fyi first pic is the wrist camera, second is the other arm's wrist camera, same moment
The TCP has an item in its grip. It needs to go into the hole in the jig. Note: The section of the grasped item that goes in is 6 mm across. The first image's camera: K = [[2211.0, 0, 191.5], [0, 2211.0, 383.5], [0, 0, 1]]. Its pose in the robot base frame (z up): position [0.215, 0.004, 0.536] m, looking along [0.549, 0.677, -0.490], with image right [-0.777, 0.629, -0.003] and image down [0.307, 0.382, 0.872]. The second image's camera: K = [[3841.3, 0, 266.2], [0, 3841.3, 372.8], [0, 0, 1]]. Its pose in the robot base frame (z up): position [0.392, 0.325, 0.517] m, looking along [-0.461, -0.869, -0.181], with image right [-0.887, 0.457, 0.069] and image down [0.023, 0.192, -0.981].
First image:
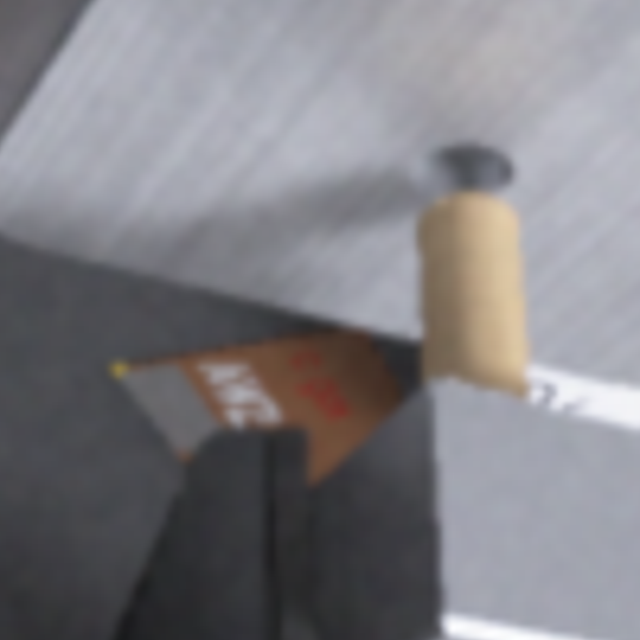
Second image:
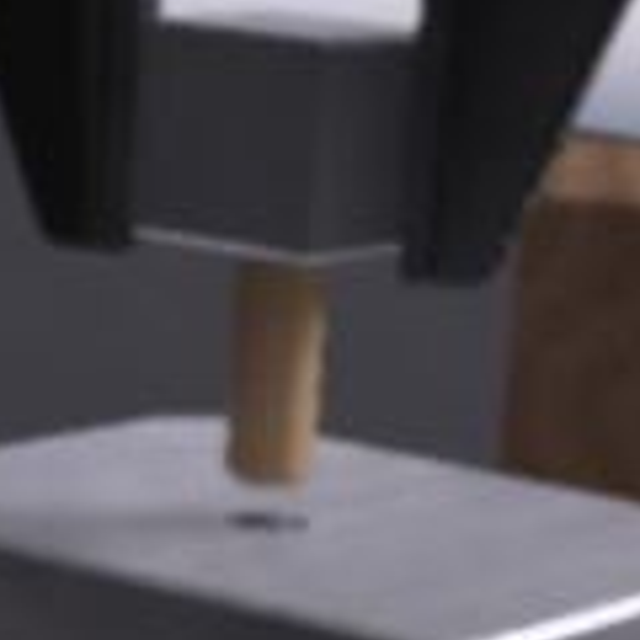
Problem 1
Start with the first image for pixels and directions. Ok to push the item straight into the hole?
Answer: Yes. It's lined up and straight, so guide it straight in.
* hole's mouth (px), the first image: (462, 174)
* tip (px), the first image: (466, 211)
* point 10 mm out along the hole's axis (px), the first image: (472, 316)
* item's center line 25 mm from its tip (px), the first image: (489, 594)
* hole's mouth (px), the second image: (263, 521)
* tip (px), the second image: (267, 482)
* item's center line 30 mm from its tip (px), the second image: (295, 41)
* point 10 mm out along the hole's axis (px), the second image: (274, 377)
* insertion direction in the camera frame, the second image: [-0.07, 0.98, 0.18]
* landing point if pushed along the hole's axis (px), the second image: (264, 521)
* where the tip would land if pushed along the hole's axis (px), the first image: (463, 173)
